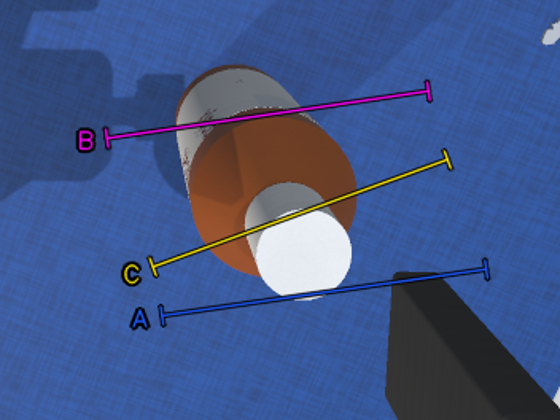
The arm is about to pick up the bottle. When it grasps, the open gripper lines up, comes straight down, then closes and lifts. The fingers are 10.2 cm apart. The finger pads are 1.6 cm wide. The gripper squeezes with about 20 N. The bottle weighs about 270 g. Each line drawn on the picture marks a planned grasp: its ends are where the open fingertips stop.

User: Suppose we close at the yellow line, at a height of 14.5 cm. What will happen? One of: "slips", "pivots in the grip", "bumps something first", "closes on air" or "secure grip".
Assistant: secure grip
